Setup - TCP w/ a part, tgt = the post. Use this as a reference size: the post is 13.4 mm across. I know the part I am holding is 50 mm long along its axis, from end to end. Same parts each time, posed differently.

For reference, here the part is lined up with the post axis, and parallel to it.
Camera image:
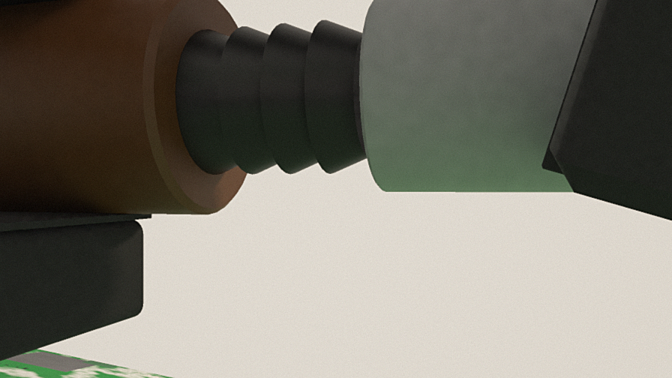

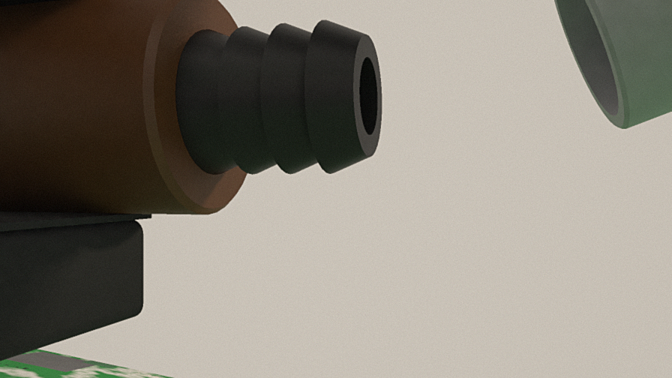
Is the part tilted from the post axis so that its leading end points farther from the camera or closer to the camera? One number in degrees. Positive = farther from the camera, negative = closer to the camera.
-4.8
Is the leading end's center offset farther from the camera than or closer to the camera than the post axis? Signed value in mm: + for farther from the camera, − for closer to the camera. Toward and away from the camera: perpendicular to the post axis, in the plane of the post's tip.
5.2
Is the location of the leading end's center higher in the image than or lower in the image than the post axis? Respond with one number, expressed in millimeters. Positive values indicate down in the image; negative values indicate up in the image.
-3.7
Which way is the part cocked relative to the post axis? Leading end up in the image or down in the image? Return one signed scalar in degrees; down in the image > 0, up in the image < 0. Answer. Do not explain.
20.8
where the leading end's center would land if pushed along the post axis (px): [380, 53]

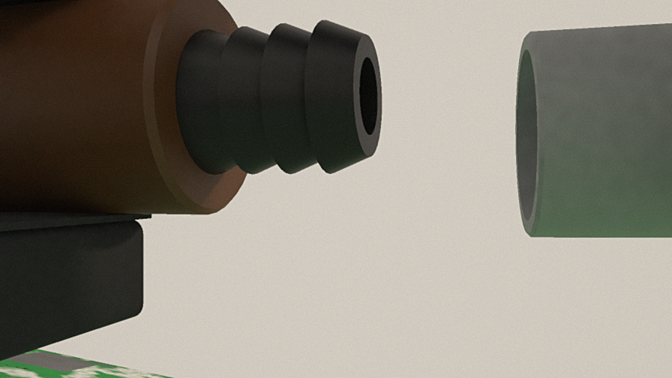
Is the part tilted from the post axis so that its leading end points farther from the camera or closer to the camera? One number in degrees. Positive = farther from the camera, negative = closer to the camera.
-6.3
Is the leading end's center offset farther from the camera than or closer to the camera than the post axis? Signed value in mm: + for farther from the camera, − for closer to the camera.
0.2
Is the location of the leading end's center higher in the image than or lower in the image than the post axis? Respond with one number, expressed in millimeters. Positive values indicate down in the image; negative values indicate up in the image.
3.7
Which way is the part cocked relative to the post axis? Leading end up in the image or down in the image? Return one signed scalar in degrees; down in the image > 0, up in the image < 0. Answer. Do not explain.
0.2
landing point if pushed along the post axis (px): [370, 139]

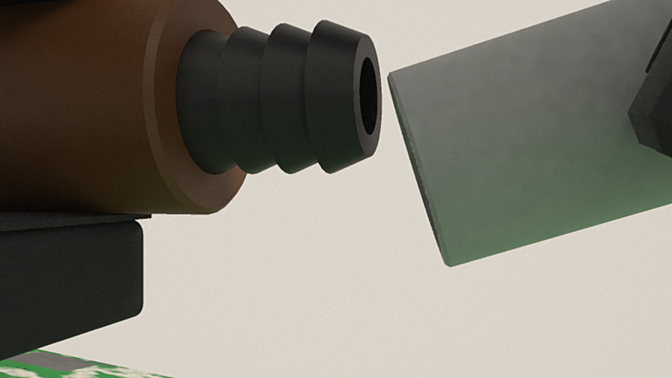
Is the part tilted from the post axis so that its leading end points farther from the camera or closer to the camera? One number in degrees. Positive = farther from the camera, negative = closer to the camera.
-12.2
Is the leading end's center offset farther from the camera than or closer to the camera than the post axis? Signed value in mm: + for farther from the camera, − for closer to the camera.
-2.2
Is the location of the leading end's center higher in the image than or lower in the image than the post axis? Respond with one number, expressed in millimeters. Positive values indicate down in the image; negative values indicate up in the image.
6.3
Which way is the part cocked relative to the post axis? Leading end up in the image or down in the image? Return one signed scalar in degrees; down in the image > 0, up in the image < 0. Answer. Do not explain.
16.1
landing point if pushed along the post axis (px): [364, 171]

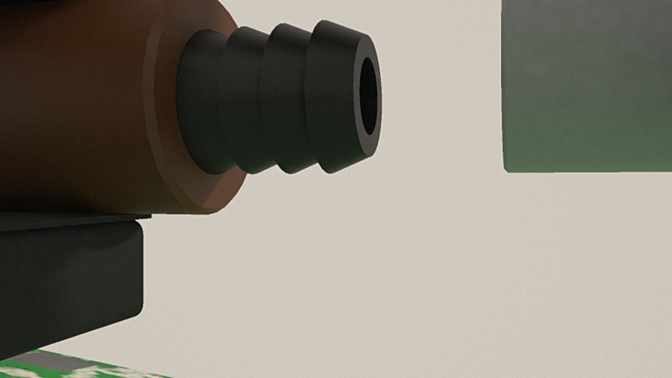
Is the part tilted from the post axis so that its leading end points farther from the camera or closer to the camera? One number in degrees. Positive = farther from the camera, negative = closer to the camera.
0.0
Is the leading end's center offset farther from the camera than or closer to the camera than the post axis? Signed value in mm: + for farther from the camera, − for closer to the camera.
-0.8
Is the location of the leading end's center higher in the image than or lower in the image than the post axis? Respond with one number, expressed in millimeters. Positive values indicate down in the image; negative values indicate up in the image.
-1.7
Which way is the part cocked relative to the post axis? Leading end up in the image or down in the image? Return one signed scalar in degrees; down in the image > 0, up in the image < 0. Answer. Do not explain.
0.0
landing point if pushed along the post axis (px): [366, 76]

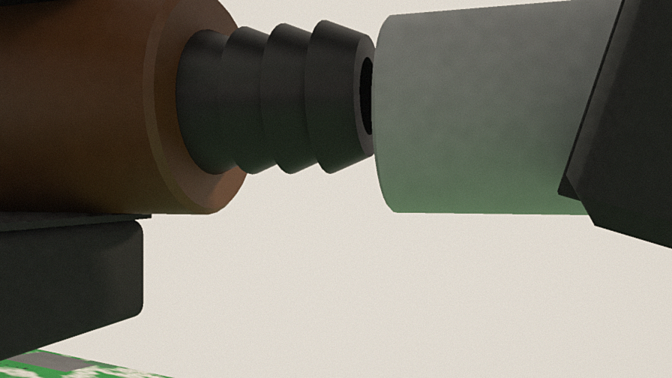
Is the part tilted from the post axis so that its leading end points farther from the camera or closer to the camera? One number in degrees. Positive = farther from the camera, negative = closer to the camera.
0.0
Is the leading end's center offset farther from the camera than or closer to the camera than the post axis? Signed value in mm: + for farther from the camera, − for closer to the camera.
-0.6
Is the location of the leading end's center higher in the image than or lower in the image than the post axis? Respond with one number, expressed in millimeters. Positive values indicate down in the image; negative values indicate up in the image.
1.7
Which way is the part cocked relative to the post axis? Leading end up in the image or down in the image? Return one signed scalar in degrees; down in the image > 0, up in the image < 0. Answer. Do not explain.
0.0
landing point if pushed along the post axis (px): [368, 116]

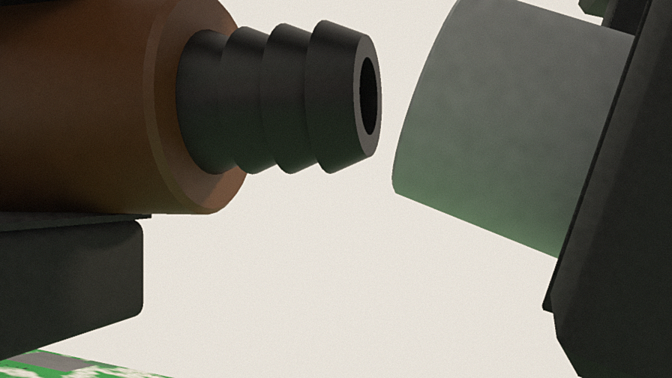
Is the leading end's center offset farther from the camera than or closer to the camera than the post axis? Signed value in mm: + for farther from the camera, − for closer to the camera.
-4.1
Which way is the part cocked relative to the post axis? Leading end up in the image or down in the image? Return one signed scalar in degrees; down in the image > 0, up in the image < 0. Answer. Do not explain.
-21.6
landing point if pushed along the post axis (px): [357, 96]

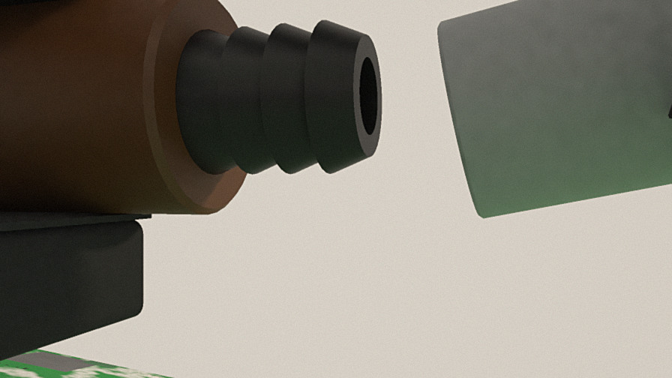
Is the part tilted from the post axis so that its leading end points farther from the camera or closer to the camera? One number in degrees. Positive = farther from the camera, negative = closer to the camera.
-2.1
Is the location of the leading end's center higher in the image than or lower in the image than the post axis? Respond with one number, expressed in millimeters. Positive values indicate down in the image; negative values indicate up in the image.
2.4
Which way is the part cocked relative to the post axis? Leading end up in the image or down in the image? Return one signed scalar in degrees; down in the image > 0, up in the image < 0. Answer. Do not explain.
11.4
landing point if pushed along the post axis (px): [369, 124]
